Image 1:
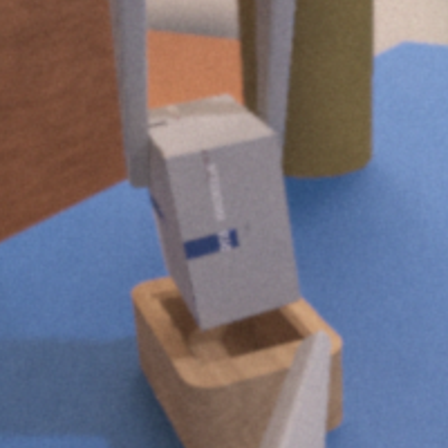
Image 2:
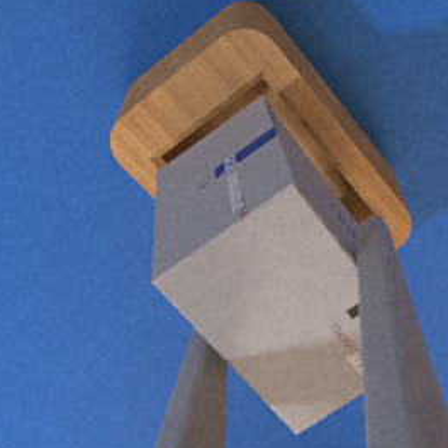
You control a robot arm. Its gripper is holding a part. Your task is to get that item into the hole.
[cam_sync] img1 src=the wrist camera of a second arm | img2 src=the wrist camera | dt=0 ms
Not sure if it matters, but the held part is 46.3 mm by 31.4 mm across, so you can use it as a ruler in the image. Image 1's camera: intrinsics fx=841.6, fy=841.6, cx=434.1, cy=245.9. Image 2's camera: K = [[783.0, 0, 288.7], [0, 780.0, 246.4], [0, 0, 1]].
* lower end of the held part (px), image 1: (230, 284)
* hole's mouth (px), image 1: (229, 314)
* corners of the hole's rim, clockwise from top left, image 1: (157, 295), (251, 275), (307, 335), (203, 362)
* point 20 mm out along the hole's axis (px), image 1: (226, 260)
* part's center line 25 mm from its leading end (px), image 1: (217, 215)
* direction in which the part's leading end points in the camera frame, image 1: [0.05, 0.89, 0.46]
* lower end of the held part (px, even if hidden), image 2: (264, 203)
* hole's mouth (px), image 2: (270, 189)
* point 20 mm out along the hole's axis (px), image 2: (272, 224)
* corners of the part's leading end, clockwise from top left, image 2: (159, 171), (261, 97), (362, 233), (267, 296)
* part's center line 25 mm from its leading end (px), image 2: (276, 247)
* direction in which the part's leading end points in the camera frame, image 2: [-0.13, -0.44, 0.89]
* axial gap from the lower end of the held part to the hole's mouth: 12 mm
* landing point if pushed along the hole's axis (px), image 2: (263, 182)
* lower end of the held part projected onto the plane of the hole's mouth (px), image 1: (232, 317)

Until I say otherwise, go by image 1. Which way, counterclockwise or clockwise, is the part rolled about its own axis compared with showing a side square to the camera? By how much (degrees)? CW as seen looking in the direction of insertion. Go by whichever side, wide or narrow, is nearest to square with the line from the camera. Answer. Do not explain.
12° counterclockwise

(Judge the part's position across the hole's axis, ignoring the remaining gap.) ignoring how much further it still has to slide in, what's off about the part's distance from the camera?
it's too close

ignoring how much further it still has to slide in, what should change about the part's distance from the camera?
make it farther

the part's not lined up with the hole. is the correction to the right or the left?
to the left

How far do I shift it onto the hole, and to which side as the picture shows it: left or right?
1 mm to the left

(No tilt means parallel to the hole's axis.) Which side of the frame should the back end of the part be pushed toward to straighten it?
Right

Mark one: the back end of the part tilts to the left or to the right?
left

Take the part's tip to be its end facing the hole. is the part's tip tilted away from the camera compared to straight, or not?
yes

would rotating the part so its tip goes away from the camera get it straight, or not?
no

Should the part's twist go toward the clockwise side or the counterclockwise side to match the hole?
counterclockwise

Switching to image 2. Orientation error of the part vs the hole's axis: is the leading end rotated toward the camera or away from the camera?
away
